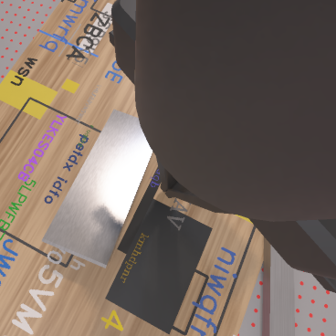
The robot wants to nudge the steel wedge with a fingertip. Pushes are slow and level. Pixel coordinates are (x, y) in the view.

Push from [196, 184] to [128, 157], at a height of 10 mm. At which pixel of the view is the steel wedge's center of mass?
[102, 197]

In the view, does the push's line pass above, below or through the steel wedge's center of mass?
Above it

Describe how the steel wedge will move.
It slides, and turns counterclockwise by about 20° (seen from above).
